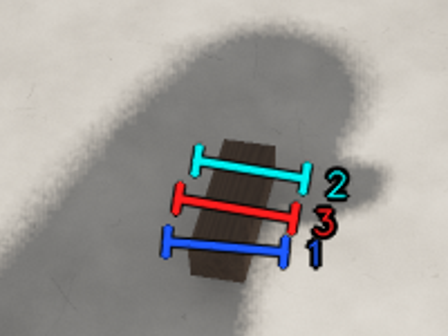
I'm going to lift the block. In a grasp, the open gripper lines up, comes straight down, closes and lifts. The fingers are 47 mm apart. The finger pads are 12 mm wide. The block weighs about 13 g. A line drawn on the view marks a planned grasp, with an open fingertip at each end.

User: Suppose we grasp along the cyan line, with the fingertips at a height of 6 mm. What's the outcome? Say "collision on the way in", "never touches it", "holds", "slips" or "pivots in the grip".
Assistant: holds
